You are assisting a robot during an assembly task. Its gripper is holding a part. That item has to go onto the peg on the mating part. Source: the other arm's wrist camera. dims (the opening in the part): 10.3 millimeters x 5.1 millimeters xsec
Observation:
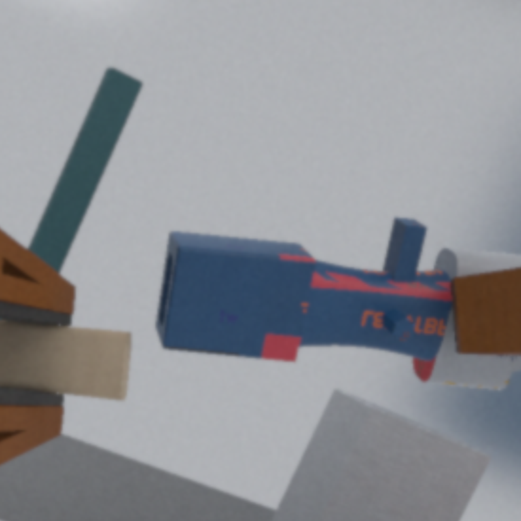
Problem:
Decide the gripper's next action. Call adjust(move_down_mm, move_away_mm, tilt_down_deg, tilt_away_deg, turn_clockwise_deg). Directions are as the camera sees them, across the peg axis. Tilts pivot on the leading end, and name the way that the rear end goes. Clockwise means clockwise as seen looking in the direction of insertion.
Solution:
adjust(11.1, -1.5, -1, -19, 21)
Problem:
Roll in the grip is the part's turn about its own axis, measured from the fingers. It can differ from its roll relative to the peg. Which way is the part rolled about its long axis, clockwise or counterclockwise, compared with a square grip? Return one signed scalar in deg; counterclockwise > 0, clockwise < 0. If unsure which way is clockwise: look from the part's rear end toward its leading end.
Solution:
21.4
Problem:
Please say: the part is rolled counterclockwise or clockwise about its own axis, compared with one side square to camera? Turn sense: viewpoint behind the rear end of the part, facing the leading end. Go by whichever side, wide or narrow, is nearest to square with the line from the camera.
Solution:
Counterclockwise
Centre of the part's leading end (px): x=165, y=289
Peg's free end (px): x=126, y=366
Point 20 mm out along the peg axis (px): x=275, y=381
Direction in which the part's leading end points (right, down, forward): [-1.00, -0.10, 0.00]
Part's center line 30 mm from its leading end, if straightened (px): x=398, y=306
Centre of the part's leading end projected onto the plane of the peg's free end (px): x=135, y=286
